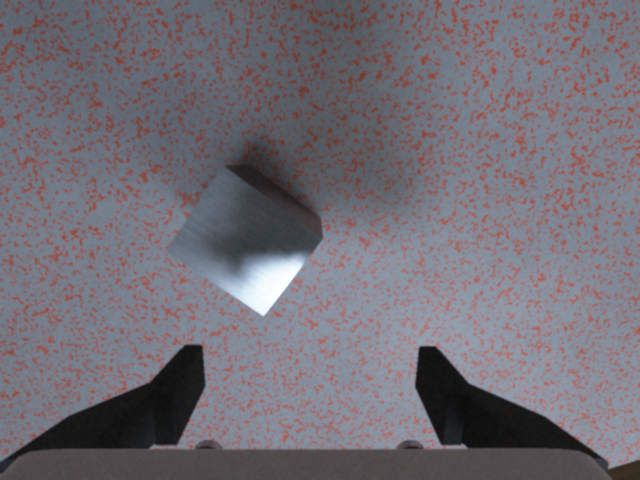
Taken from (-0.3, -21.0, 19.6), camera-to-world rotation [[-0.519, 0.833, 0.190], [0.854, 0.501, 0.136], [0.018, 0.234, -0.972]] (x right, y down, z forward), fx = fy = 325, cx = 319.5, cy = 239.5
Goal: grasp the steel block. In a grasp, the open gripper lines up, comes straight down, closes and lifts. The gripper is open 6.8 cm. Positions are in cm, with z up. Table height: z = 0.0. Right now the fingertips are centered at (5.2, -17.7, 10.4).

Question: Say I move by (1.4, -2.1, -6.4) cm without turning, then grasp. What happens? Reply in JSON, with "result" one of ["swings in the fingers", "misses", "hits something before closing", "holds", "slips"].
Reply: {"result": "slips"}

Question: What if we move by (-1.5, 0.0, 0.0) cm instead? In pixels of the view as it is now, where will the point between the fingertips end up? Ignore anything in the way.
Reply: (336, 329)

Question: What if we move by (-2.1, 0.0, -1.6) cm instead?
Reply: (341, 294)
